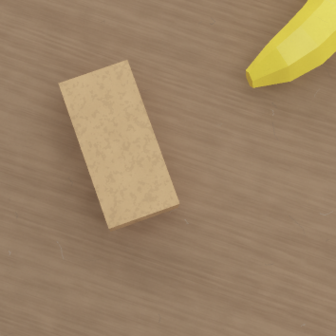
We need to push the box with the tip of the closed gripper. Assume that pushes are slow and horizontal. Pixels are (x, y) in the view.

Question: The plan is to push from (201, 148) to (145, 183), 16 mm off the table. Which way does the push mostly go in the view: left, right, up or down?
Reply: left

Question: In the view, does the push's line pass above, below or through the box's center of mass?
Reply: Below it

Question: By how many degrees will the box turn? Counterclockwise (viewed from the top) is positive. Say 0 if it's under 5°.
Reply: -27
